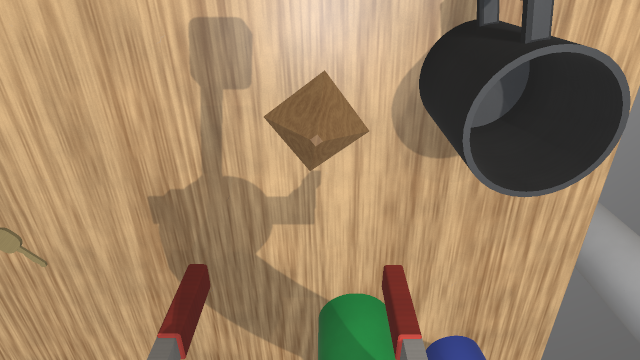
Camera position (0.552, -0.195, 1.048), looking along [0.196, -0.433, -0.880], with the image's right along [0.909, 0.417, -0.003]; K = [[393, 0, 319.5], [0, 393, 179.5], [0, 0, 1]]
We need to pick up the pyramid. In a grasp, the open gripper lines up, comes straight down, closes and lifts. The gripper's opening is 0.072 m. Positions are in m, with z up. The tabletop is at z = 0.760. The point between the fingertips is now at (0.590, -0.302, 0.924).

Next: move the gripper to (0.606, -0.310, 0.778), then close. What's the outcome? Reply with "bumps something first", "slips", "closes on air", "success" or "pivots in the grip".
slips

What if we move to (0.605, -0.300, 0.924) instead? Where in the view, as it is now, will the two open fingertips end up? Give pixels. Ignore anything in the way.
(245, 283) and (416, 284)

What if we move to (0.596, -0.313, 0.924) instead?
(214, 297) and (382, 298)

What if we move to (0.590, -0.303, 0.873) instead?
(232, 210) and (368, 210)

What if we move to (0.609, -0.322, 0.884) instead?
(251, 261) and (385, 262)
